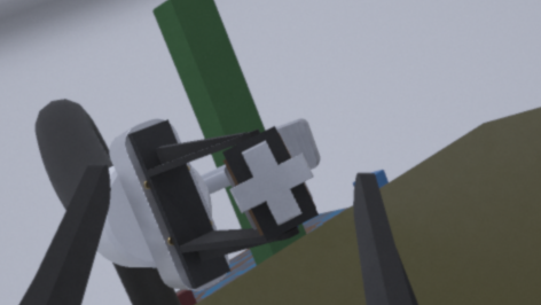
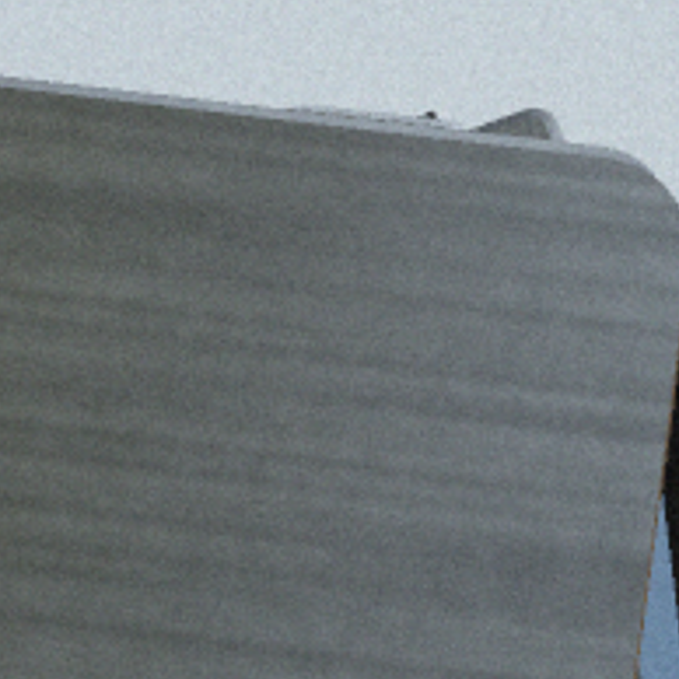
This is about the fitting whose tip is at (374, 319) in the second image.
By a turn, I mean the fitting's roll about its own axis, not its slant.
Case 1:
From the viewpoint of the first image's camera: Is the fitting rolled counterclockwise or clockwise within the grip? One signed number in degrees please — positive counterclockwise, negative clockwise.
5

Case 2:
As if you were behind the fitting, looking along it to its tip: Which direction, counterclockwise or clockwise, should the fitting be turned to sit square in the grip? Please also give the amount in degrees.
Counterclockwise, 5 degrees

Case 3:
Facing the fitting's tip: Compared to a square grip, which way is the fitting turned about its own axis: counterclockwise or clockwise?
Counterclockwise

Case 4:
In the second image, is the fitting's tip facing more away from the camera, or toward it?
Away
